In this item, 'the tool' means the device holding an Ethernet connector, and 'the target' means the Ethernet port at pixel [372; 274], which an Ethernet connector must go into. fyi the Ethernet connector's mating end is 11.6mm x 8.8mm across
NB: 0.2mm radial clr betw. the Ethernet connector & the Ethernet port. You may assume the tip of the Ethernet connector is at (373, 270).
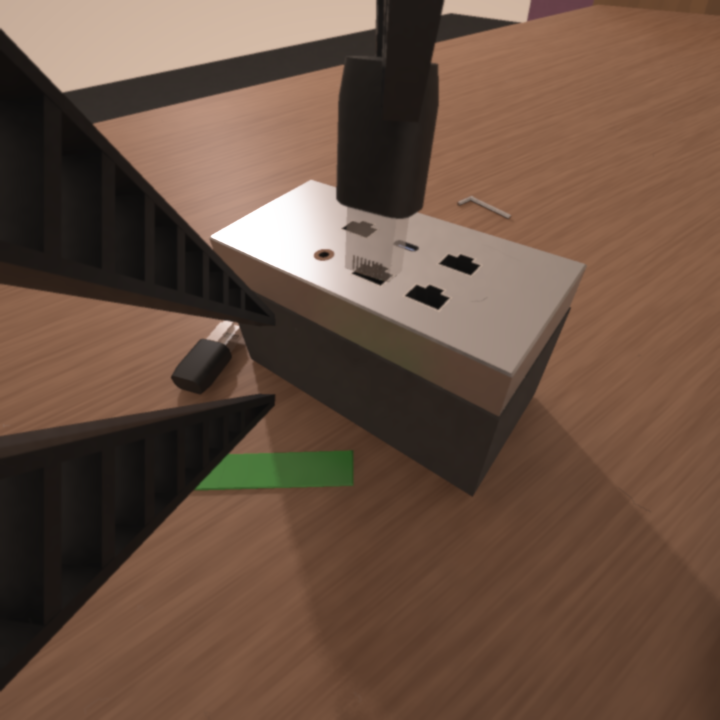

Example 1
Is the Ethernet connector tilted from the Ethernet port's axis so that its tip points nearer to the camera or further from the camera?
Nearer

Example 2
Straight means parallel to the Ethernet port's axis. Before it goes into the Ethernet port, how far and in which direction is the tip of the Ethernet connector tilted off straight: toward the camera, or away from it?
9° toward the camera

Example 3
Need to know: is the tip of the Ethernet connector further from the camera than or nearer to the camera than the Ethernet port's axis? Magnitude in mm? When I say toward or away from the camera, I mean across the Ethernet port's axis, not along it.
31.0 mm nearer

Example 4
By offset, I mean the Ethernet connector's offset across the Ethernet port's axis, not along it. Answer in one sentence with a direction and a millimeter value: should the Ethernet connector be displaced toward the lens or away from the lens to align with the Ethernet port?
It should be displaced 31.0 mm away from the lens.

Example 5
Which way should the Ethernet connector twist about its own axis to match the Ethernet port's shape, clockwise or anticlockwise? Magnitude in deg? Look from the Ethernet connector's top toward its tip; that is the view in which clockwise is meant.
7 deg clockwise

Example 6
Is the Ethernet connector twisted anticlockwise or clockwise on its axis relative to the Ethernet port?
Anticlockwise

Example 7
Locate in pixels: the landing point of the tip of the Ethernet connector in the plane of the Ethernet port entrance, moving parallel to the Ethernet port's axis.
(375, 341)

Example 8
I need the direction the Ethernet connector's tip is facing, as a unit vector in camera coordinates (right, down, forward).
[-0.06, 0.78, 0.63]

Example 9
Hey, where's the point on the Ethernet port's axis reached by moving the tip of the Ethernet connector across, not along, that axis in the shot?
(369, 206)

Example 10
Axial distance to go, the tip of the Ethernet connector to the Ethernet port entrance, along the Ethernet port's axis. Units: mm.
23.4 mm

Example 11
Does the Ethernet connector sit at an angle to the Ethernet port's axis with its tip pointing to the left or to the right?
Left

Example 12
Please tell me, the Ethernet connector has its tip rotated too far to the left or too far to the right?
Too far to the left.

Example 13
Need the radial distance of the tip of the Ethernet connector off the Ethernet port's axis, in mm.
31.0
